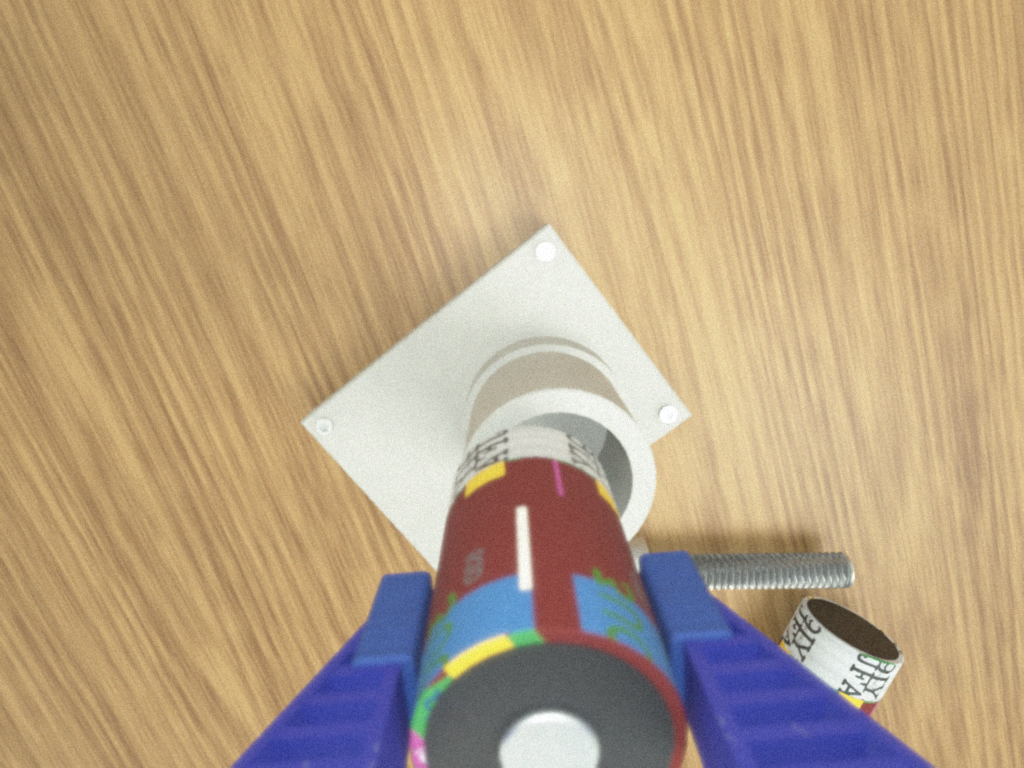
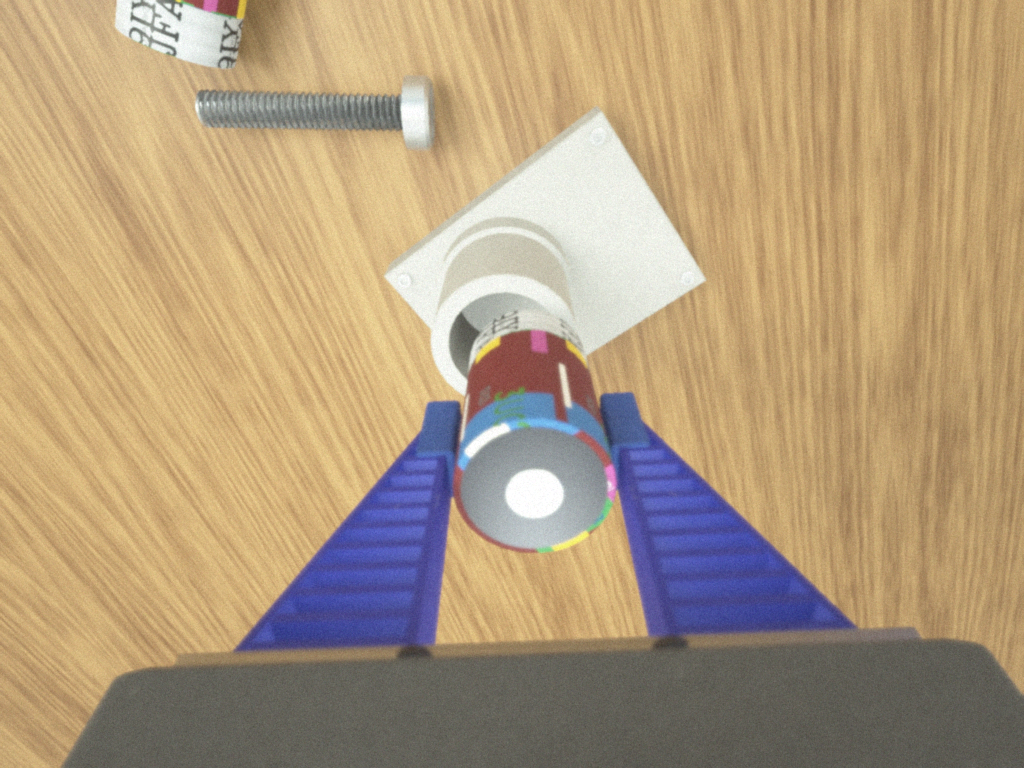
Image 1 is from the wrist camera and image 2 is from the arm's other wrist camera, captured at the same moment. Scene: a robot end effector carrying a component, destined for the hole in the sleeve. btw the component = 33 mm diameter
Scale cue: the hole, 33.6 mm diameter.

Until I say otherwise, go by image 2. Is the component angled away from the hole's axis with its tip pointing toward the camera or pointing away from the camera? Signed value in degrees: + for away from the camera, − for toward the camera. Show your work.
If it were straight, the component would be seen about 28° from end-on
It's seen about 25° from end-on
Its tail end leans 28 - 25 = 3° toward the camera, so its tip points away from the camera
Answer: +3
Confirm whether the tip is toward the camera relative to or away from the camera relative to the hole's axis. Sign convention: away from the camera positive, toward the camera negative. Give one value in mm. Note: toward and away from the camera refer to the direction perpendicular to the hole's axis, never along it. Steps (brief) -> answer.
Image 2: tip at (527, 363), hole at (504, 344)
Image 1: tip at (529, 499), hole at (558, 483)
Let g be the gap along the axis, d the offset away from image 2's camera, and s the offset to the right in image 2
s ≈ 6.7 mm
In image 2 it looks 5.2 mm out along the axis: 0.45 g + 0.89 d - 0.04 s = 5.2
In image 1 it looks 2.0 mm out along the axis: 0.4 g - 0.9 d - 0.14 s = 2.0
Solving: g = 9.9 mm, d = 1.1 mm
Answer: +1.1
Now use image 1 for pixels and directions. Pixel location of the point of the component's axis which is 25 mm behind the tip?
(535, 569)
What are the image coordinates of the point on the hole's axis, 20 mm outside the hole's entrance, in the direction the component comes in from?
(566, 525)
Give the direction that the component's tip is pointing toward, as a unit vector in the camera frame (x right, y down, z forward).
[-0.01, -0.31, 0.95]
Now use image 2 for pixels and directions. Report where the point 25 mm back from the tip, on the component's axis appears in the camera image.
(530, 405)
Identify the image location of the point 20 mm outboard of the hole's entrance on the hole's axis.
(503, 377)
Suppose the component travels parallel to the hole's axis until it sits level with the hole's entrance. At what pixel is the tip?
(527, 348)
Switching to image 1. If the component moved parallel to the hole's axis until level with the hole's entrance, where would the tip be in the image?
(528, 480)
